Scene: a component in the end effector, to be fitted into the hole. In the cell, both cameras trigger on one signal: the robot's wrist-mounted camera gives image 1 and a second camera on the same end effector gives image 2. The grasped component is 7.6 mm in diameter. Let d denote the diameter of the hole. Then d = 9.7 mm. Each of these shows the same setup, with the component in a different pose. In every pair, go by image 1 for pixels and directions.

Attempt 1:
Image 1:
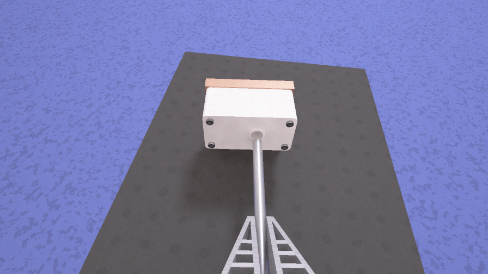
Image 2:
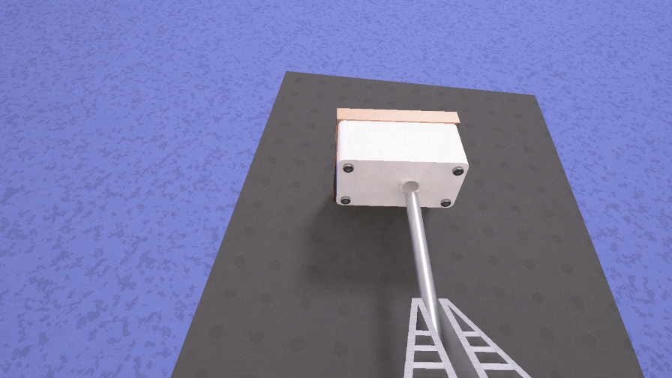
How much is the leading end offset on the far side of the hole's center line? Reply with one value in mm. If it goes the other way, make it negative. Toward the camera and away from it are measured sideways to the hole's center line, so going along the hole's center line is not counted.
3

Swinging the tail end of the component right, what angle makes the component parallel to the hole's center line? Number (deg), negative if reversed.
0

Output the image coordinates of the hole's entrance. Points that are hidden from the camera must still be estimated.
(256,135)

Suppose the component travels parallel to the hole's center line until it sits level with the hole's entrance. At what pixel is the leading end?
(257,137)

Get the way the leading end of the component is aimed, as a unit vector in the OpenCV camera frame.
[0.00, -0.76, 0.65]

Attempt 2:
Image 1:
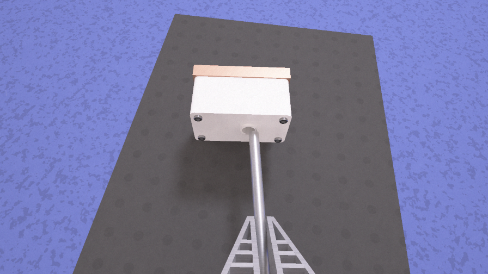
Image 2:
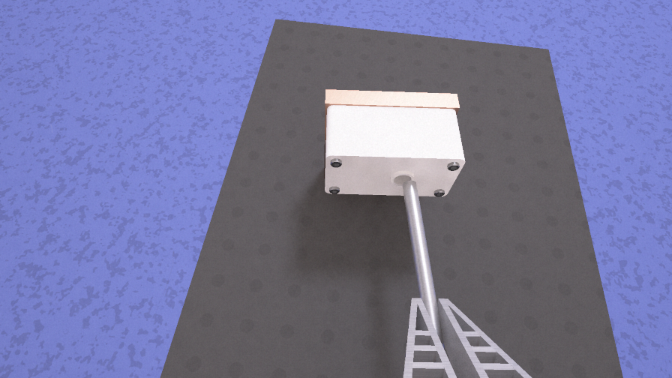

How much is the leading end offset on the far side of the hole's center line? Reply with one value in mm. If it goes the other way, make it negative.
2

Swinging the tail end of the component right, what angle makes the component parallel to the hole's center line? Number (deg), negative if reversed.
-3

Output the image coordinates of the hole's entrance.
(248,130)

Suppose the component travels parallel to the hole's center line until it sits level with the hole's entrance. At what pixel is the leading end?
(253,131)

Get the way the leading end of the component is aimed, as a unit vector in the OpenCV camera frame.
[-0.04, -0.86, 0.50]

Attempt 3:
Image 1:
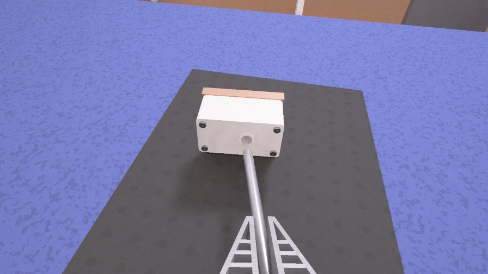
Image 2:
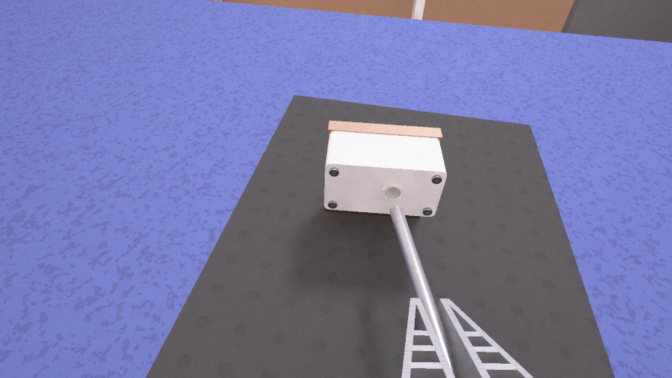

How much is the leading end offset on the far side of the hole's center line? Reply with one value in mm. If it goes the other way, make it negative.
2

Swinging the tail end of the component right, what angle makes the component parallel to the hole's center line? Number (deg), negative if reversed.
-9

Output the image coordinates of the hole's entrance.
(246,140)

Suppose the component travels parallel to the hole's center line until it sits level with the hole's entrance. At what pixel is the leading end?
(248,142)

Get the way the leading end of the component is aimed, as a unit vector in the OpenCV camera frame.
[-0.09, -0.63, 0.77]

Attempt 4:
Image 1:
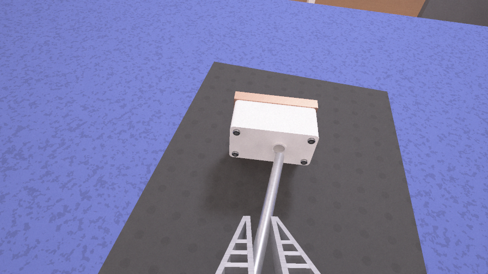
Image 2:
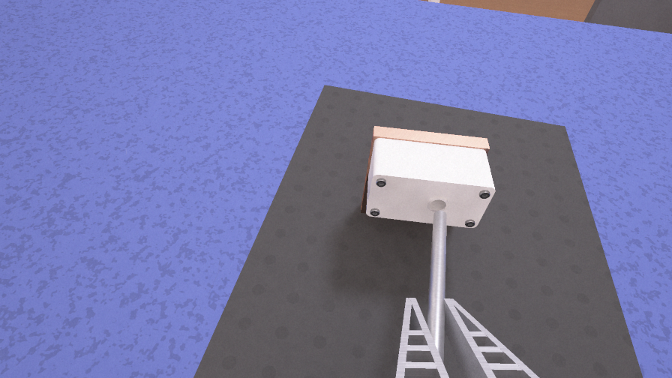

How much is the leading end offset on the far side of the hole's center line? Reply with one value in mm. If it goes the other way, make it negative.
0

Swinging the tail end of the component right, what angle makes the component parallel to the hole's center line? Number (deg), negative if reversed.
7

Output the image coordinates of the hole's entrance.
(278,148)

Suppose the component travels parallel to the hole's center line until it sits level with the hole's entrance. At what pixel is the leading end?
(279,148)

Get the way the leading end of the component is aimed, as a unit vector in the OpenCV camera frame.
[0.24, -0.58, 0.78]
